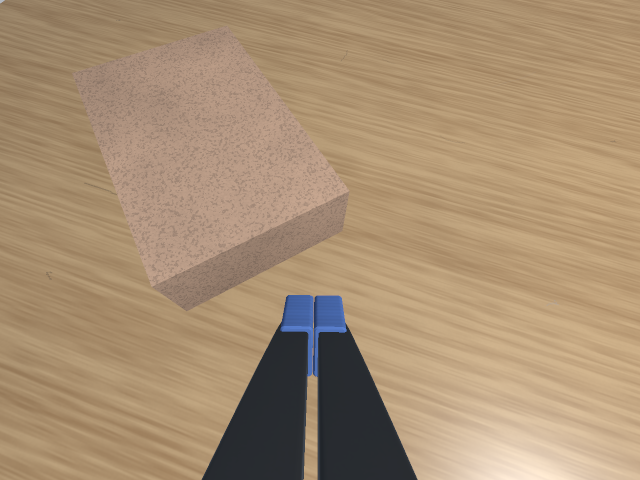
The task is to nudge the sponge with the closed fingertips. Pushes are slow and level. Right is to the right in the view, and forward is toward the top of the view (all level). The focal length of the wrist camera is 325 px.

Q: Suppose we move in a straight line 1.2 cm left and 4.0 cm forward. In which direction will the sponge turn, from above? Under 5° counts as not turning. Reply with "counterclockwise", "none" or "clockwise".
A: counterclockwise

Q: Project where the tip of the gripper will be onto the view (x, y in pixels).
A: (282, 212)

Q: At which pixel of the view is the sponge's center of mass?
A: (209, 153)

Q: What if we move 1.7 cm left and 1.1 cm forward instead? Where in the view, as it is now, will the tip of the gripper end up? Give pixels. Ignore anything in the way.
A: (264, 285)

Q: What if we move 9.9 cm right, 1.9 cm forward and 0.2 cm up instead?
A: (592, 265)

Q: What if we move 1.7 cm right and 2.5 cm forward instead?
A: (359, 247)

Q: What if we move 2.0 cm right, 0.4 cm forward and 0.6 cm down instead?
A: (369, 309)
